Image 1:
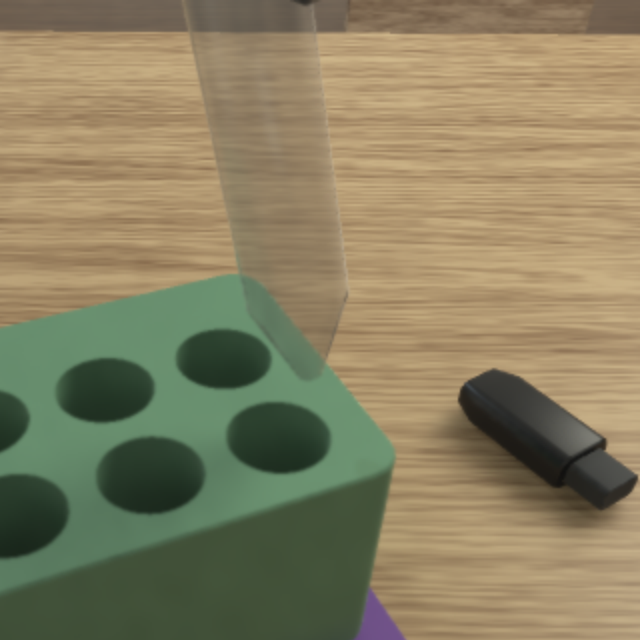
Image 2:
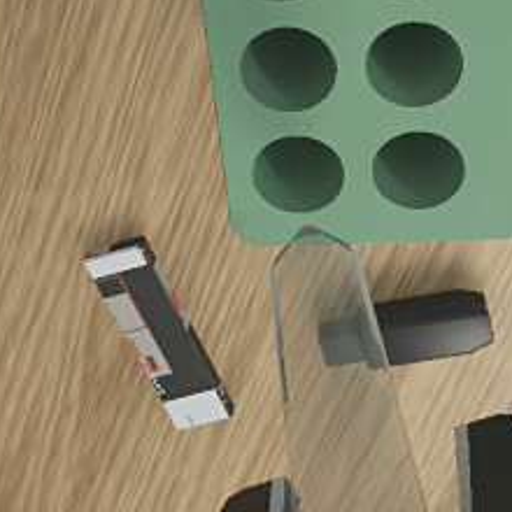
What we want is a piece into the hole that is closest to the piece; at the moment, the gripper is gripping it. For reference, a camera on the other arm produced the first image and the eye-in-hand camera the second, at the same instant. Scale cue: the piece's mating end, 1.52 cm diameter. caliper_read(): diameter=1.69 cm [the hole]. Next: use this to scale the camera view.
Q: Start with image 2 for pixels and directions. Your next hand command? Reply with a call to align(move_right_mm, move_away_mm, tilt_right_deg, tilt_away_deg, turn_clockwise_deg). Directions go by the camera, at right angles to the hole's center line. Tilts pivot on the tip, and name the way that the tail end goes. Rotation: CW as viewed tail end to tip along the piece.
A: align(-2.9, -5.4, -8, 11, 0)
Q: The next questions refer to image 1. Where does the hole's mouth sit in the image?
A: x=278, y=436
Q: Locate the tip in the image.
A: x=309, y=373
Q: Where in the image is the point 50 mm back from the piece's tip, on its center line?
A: x=253, y=39
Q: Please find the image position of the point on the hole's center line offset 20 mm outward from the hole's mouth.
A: x=286, y=335
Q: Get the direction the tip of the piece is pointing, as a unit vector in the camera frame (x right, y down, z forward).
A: [0.21, 0.75, 0.62]
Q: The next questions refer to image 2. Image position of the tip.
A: x=308, y=234
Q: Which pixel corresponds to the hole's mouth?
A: x=298, y=175
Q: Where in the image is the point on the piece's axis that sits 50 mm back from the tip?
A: x=344, y=430
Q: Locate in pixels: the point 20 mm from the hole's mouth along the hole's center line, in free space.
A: x=289, y=247
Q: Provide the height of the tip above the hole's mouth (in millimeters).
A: 9.6 mm
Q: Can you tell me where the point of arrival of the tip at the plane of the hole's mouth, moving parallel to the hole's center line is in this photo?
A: x=311, y=201
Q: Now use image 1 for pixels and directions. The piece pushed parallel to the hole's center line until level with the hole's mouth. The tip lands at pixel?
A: x=305, y=419
